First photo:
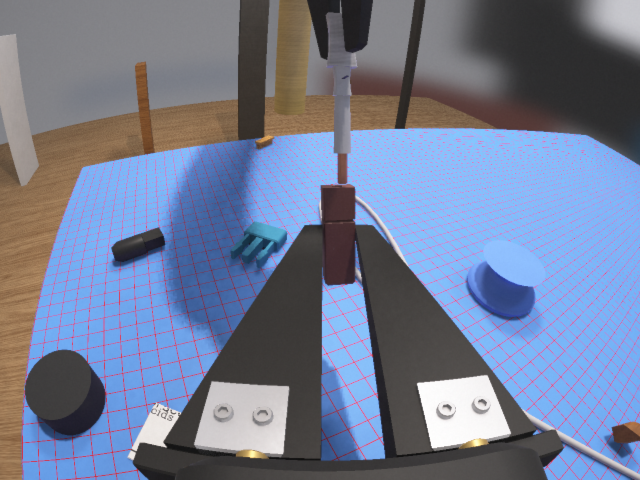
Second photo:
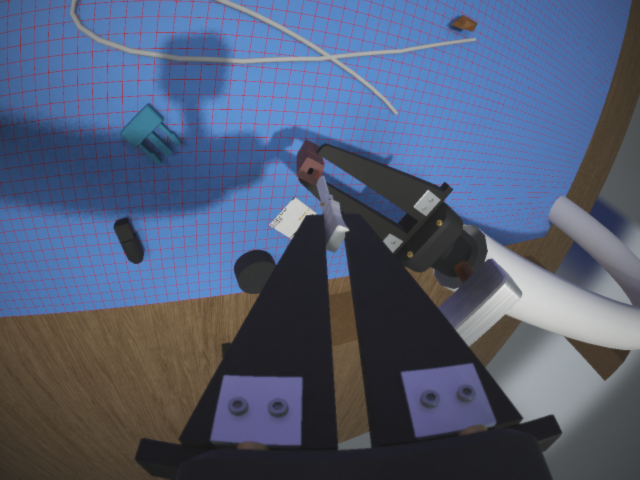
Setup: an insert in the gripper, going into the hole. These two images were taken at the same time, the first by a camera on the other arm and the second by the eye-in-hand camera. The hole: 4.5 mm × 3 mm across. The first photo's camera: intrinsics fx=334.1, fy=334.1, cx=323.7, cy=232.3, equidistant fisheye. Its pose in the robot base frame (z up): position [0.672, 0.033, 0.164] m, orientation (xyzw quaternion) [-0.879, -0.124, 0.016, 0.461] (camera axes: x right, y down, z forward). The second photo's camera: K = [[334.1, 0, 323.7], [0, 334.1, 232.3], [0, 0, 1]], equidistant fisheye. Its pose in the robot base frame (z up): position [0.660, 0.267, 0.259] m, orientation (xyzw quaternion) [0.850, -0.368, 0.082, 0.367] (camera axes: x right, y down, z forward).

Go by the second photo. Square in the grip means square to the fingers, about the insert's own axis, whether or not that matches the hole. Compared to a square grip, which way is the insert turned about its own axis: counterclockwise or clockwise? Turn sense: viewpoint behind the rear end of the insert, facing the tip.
Clockwise

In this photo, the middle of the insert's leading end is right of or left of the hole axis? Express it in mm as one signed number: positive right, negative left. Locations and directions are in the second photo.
+4.3

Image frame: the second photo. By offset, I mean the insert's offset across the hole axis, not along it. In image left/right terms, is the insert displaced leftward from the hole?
No

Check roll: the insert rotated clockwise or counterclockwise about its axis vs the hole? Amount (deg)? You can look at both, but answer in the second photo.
Can't tell exactly from this view: somewhere between 21° clockwise and 15° counterclockwise. I'd look again from closer, or from another side.

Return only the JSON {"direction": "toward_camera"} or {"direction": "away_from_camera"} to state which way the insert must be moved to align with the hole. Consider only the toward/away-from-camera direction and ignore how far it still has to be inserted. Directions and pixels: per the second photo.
{"direction": "toward_camera"}

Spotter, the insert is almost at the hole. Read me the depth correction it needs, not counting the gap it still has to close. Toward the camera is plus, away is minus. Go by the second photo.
+1.4 mm

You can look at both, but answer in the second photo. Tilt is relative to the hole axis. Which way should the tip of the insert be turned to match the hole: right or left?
Right

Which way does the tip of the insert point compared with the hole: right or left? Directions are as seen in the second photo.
Left

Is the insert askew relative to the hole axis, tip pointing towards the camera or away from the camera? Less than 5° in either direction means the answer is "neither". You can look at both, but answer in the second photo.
neither

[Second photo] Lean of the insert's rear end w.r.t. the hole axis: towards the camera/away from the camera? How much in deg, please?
Away, 1°

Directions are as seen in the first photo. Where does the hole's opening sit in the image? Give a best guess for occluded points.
[337, 186]

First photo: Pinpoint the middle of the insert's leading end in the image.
[342, 183]

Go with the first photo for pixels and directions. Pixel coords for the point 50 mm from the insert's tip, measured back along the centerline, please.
[341, 61]

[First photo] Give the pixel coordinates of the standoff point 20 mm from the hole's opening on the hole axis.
[336, 138]

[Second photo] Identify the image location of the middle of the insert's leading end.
[318, 173]

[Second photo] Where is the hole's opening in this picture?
[310, 171]

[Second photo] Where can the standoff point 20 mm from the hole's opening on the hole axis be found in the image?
[311, 184]

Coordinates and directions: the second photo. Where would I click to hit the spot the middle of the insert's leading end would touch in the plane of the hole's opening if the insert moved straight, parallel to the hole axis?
[318, 172]

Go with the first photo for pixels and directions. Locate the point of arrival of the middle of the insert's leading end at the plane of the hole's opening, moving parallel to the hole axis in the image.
[342, 187]

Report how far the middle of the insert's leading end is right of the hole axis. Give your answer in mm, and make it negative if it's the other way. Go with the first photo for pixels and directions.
+2.1

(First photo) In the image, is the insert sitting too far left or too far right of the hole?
Right
